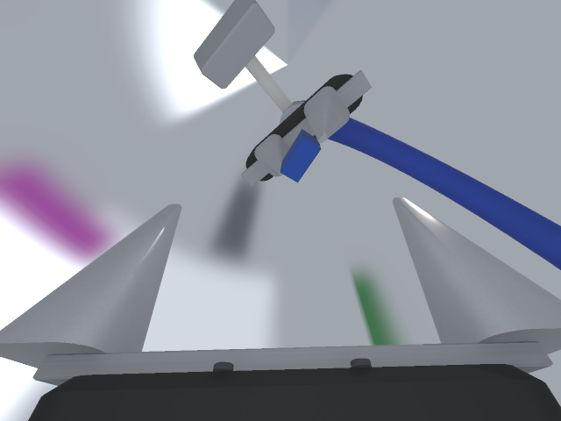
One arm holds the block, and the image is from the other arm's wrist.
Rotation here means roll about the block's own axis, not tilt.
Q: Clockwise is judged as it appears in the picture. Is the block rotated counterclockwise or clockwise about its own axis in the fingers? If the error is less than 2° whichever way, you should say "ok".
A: Counterclockwise
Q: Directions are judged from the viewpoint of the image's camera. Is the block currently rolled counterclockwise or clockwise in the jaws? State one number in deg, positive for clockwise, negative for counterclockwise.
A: -18
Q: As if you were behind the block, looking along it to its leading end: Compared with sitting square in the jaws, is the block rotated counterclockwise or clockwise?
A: Clockwise
